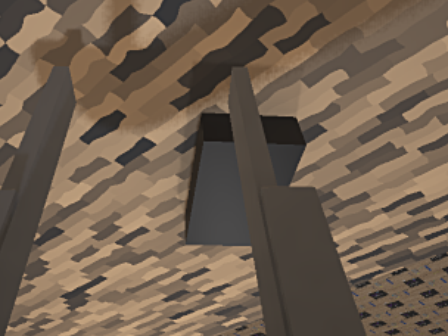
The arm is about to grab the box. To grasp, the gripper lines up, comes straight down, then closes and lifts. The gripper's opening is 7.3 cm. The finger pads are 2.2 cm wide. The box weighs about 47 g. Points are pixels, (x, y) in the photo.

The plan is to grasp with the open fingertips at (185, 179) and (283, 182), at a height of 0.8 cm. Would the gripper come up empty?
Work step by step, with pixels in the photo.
Way in: clear.
The fingers overlap it by 1.6 cm from their tips.
Width at the pads: 6.3 cm
Once gripped, the pads press on it head-on.
Weight: about 47 g
Center of mass: (236, 186), 0.1 cm horizontally from the middle of where it's gripped
The pads can hold that.
Answer: No
